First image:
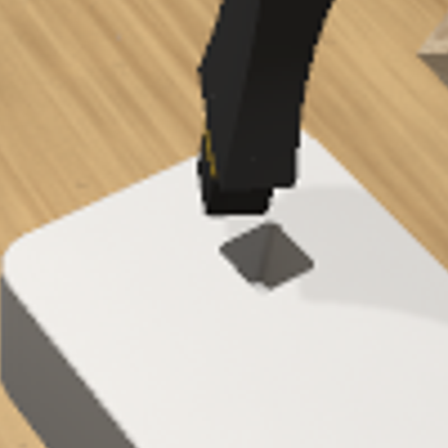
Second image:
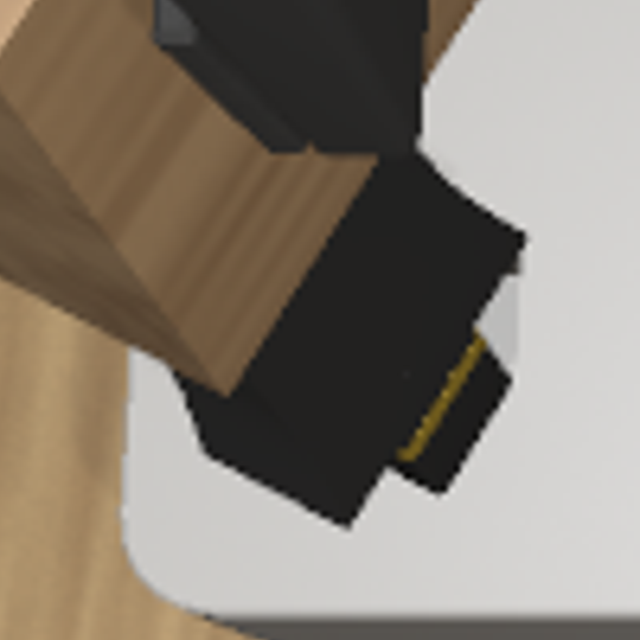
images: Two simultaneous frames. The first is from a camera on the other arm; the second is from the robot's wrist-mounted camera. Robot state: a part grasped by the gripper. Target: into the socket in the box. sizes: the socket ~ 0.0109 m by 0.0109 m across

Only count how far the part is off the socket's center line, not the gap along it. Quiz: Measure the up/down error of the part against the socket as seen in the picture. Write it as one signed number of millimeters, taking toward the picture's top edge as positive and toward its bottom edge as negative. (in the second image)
-9 mm
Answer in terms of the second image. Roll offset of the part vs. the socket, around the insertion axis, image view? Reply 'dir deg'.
cw 28
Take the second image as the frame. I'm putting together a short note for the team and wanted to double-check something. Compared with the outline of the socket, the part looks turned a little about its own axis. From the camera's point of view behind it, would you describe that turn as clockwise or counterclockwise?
Clockwise
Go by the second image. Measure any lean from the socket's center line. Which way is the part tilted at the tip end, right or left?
Left
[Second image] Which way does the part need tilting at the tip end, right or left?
Right
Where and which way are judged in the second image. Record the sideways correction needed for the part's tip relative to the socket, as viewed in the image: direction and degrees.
Right, 3°
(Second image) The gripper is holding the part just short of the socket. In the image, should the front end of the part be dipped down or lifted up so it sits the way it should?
up
